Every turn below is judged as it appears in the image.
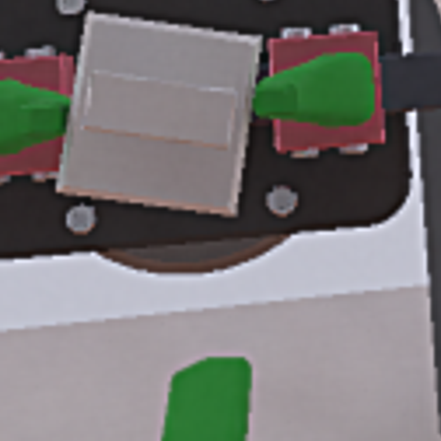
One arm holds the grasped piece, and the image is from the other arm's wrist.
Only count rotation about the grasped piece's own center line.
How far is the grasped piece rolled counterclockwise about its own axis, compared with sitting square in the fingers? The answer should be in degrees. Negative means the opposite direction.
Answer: -13
